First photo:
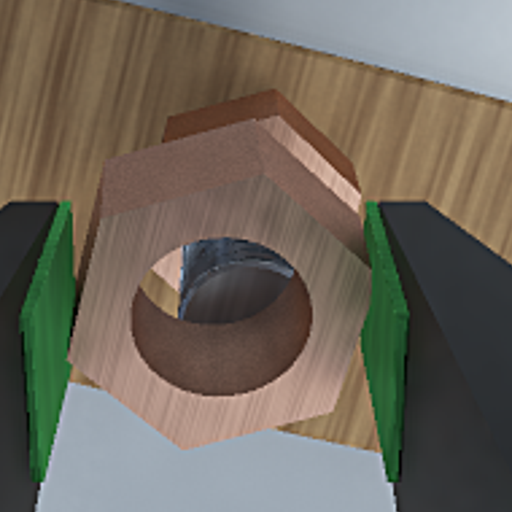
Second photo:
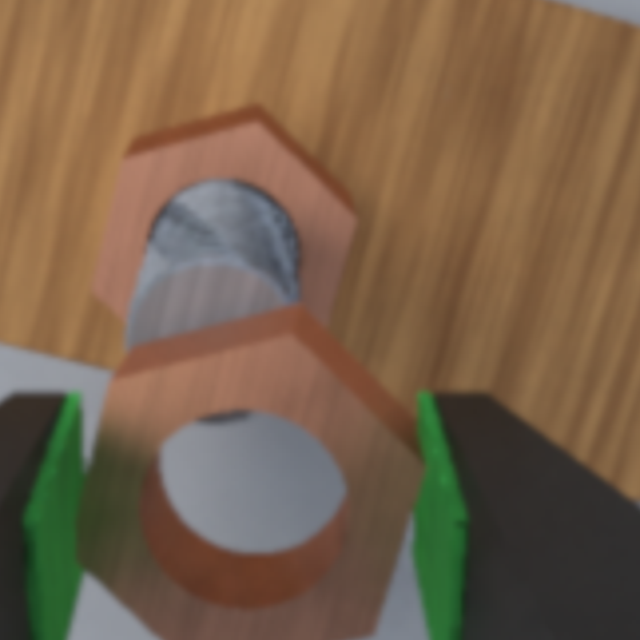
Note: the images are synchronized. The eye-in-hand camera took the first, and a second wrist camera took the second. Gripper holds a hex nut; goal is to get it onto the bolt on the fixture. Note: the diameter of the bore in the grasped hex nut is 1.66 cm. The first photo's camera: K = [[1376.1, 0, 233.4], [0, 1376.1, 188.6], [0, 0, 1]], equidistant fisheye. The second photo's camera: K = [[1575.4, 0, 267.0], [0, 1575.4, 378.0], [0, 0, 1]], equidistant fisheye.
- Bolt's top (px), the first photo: [250, 331]
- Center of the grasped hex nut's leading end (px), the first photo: [214, 252]
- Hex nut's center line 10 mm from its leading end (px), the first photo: [219, 300]
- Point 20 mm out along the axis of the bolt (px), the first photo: [253, 422]
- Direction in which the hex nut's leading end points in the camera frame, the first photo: [-0.06, -0.41, 0.91]
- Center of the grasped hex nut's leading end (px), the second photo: [255, 463]
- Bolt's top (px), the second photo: [212, 344]
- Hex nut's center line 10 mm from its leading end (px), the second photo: [247, 498]
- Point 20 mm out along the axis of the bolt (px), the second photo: [204, 423]
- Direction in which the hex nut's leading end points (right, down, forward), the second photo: [0.06, -0.23, 0.97]
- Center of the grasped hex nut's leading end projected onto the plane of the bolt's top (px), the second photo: [255, 451]
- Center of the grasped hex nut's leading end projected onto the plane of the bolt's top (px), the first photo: [215, 242]
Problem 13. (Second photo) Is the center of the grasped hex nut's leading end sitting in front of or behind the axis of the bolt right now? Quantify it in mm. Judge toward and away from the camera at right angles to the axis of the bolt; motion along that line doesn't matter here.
Behind, 9.7 mm
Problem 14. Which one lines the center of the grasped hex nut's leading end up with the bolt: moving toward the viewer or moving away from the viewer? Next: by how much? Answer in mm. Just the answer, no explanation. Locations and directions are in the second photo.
Toward, 9.7 mm
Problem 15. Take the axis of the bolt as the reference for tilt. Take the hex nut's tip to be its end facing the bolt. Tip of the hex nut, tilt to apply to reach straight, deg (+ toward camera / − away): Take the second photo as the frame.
5.1°
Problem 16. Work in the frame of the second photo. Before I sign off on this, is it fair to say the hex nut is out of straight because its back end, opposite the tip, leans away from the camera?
No
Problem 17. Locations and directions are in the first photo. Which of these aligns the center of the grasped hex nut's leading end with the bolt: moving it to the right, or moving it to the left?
Right
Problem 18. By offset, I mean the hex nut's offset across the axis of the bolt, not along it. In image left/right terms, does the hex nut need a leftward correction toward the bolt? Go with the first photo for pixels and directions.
No
